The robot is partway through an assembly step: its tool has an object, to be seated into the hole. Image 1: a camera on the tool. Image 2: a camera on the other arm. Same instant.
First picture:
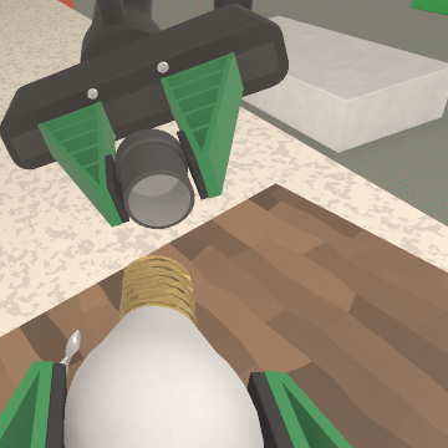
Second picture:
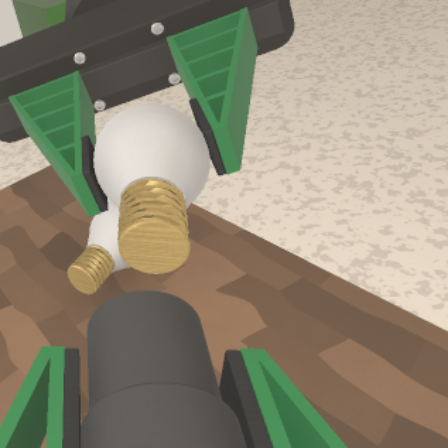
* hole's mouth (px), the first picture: (159, 201)
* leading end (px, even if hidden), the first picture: (156, 280)
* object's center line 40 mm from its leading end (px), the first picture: (158, 444)
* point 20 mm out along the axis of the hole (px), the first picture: (169, 243)
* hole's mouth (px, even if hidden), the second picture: (143, 330)
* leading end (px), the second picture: (153, 249)
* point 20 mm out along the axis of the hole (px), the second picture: (132, 253)
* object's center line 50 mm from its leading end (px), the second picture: (149, 137)
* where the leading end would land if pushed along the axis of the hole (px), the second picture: (173, 348)
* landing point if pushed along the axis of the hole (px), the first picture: (145, 219)
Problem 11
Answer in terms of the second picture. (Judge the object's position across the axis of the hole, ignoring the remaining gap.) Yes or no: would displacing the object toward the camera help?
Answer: Yes
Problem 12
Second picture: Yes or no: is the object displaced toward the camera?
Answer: No
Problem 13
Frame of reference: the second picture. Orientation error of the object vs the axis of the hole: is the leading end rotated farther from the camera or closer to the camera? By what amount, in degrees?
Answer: farther, 0.6°
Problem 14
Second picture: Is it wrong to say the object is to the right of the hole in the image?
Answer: No
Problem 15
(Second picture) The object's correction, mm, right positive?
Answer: -5 mm
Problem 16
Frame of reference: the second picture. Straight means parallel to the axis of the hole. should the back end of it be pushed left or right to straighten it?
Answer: left
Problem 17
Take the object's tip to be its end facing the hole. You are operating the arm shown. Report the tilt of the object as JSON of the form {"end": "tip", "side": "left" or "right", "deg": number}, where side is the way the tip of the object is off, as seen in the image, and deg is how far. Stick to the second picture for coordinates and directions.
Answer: {"end": "tip", "side": "left", "deg": 6.7}
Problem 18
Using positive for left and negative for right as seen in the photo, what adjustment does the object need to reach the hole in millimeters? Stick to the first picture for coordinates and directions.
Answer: -5 mm
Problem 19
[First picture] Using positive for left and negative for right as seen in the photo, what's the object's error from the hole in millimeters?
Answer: +5 mm
